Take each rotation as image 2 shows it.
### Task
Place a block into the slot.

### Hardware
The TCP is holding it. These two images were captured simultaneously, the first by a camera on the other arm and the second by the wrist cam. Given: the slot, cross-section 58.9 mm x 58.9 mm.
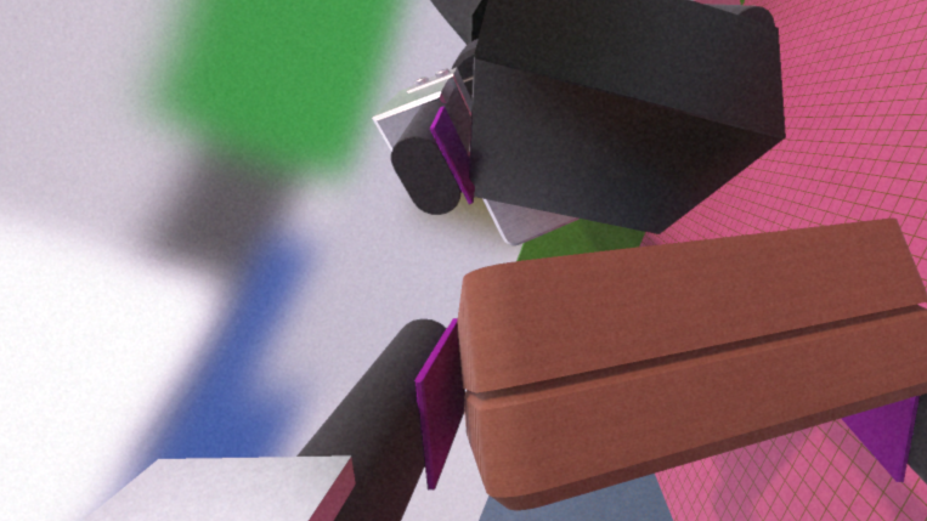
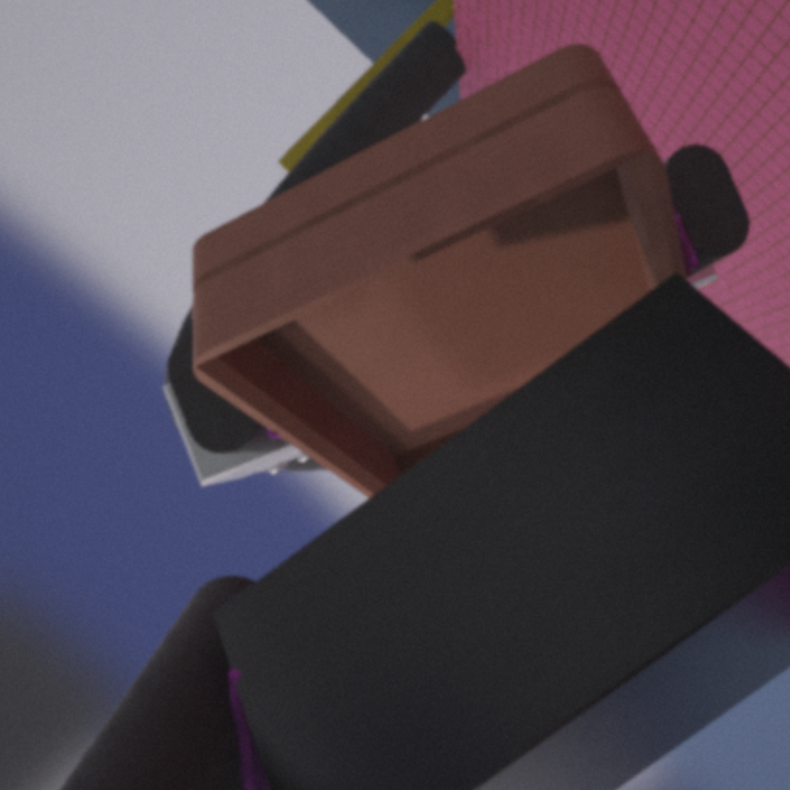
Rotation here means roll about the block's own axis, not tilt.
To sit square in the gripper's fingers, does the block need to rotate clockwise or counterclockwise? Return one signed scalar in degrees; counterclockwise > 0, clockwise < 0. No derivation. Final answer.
-23

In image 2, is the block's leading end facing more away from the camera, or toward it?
Away

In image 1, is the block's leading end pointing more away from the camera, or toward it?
Toward

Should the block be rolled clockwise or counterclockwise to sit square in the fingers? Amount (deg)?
23° clockwise
